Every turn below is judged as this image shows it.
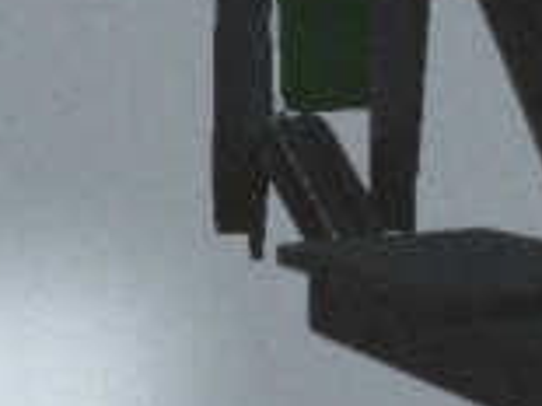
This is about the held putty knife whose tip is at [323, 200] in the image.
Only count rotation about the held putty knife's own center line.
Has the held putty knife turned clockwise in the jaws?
No
